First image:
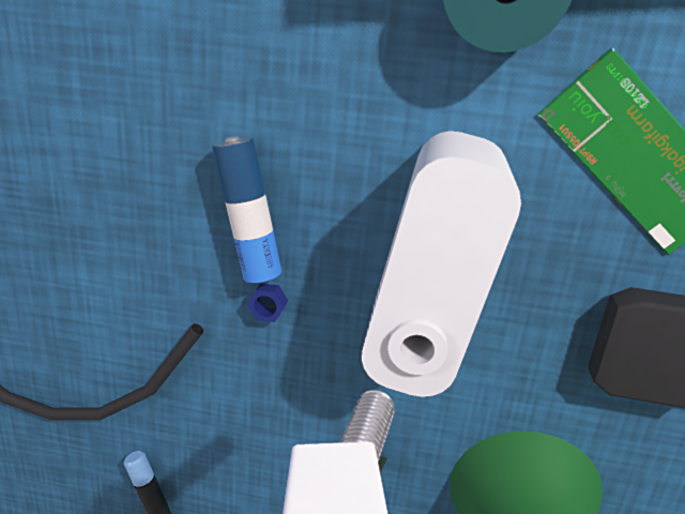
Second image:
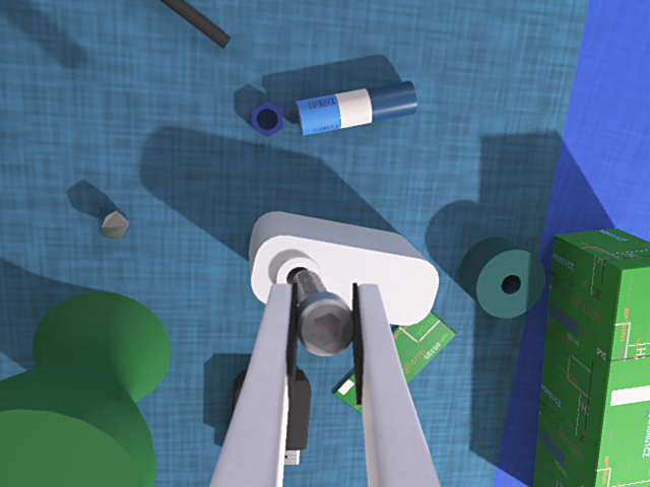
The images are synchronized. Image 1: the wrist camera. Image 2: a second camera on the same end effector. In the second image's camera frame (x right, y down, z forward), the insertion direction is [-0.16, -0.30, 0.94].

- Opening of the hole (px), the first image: [417, 349]
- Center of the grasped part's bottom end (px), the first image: [376, 405]
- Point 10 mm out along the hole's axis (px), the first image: [415, 368]
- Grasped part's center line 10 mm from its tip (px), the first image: [367, 429]
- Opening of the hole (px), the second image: [299, 279]
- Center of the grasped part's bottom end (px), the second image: [306, 283]
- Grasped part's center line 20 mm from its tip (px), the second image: [314, 300]
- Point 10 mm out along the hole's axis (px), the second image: [302, 288]
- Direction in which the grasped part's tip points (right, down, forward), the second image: [-0.15, -0.18, 0.97]
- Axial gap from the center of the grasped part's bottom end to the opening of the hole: 28 mm
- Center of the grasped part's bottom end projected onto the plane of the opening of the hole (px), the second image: [297, 256]
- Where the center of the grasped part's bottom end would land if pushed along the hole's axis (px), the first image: [387, 348]
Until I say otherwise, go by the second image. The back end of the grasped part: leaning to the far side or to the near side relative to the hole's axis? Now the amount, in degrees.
6.5 degrees to the near side
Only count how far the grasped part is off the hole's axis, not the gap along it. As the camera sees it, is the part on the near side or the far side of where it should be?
the near side
